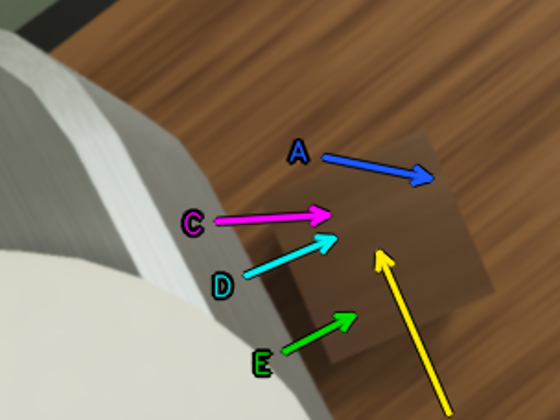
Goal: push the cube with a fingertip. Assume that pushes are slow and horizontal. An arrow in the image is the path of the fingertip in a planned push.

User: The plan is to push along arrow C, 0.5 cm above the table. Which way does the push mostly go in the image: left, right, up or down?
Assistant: right

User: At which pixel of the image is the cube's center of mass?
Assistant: [378, 248]

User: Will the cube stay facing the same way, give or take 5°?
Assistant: No.
